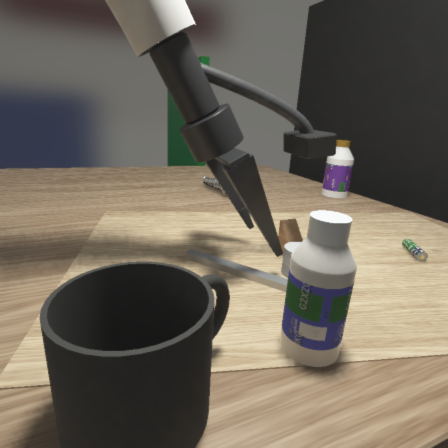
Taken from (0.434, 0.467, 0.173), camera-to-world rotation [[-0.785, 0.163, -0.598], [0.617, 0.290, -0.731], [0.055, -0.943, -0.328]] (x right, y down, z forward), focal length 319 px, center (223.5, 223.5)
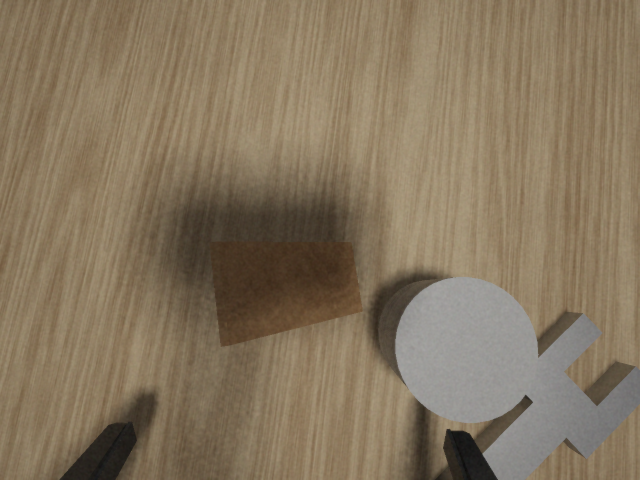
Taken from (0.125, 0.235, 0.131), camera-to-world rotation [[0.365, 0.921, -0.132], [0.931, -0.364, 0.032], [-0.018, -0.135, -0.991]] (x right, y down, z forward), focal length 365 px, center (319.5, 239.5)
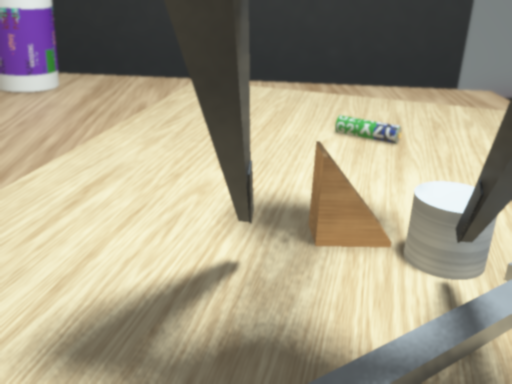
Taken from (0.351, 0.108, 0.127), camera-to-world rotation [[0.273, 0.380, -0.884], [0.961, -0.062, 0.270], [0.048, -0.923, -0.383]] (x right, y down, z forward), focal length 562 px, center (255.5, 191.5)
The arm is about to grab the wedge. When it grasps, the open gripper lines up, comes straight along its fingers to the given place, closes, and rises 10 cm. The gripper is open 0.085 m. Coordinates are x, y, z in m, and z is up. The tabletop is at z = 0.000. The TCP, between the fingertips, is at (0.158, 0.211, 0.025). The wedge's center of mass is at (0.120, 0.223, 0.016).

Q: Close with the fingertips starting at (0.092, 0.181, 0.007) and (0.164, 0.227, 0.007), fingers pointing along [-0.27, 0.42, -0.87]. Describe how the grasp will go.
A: A finger catches its edge, and pushes it aside.

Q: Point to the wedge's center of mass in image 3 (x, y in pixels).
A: (340, 206)
